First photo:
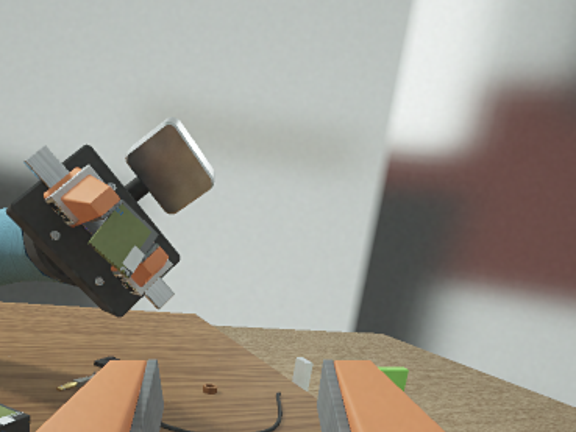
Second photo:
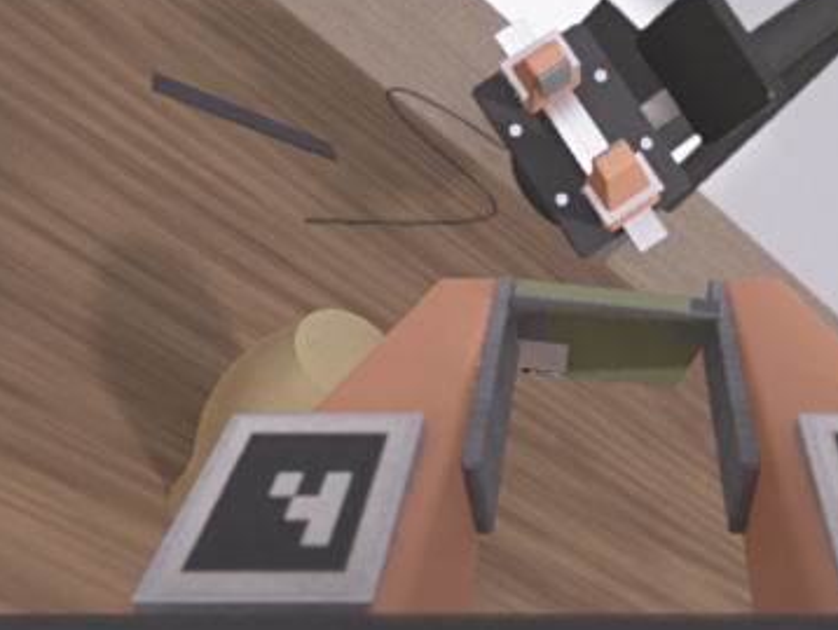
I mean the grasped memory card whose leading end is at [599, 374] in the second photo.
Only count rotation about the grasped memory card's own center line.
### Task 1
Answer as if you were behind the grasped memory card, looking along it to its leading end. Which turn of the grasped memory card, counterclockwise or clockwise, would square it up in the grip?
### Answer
Counterclockwise

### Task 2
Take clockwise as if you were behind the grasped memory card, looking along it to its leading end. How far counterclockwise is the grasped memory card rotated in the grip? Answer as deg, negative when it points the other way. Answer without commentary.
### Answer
-4

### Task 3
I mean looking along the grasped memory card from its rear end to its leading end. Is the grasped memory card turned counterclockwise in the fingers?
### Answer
No

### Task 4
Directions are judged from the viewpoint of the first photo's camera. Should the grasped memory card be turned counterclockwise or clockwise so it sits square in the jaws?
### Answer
Clockwise
